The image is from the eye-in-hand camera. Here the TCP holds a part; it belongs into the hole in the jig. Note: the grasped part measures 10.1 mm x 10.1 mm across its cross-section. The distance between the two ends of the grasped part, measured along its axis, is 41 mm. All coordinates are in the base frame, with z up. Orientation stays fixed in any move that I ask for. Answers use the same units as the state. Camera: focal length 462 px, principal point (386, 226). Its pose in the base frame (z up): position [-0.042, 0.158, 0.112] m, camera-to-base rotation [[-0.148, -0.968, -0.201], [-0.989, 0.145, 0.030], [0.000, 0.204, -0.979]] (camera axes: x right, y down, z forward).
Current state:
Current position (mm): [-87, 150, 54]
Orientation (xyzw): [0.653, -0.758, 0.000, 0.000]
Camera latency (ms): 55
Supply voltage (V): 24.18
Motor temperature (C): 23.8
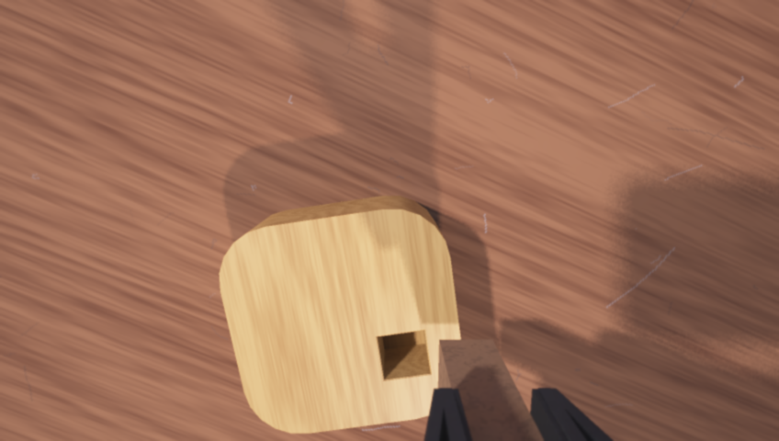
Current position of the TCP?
[-87, 150, 54]

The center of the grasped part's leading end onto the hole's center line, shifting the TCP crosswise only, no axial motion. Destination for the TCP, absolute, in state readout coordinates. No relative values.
[-89, 162, 54]
